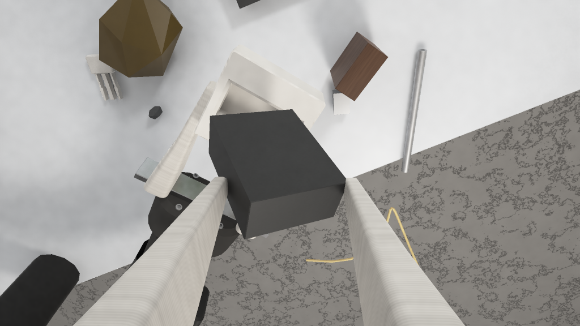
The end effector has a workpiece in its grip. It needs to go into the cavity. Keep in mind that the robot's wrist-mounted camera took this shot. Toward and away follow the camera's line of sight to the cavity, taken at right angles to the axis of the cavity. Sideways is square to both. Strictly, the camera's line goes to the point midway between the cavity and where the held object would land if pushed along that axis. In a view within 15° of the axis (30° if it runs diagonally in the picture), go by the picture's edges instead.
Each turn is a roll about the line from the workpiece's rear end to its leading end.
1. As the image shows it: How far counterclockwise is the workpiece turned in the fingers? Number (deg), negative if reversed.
-13
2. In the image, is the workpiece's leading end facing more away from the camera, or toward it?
away
